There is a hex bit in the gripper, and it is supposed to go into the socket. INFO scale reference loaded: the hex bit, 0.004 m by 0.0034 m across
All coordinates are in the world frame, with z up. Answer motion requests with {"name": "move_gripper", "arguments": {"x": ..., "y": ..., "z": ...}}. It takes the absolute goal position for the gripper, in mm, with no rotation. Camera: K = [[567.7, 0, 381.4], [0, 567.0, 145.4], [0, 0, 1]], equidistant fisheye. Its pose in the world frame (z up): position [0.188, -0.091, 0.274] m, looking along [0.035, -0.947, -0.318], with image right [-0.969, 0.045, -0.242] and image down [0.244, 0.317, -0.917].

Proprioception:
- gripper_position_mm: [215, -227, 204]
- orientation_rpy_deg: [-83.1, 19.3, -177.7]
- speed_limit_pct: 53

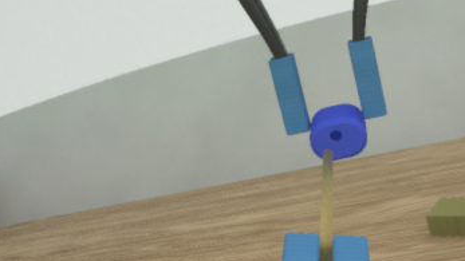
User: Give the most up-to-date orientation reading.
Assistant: [-83.1, 19.3, -177.7]
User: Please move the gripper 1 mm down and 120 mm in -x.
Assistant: {"name": "move_gripper", "arguments": {"x": 95, "y": -227, "z": 203}}
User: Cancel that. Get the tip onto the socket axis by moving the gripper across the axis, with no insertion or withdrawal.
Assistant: {"name": "move_gripper", "arguments": {"x": 211, "y": -227, "z": 206}}
